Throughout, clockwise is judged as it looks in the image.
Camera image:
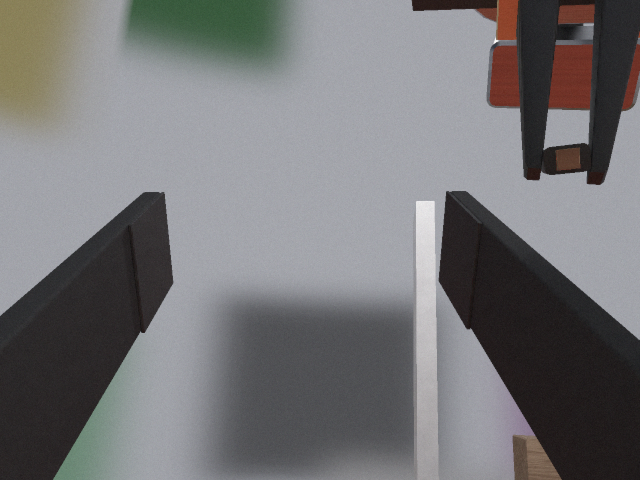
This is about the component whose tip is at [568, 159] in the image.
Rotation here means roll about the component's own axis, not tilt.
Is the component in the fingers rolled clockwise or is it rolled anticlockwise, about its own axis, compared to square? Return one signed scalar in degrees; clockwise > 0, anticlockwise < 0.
-11

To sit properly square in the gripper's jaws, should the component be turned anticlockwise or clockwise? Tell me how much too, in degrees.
11° clockwise
